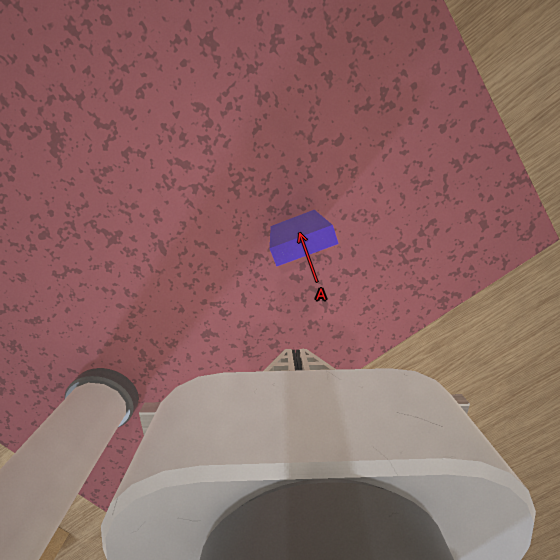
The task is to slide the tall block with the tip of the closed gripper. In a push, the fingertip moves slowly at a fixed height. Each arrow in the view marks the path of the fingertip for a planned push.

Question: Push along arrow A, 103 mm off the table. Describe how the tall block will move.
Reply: It starts to tip over.
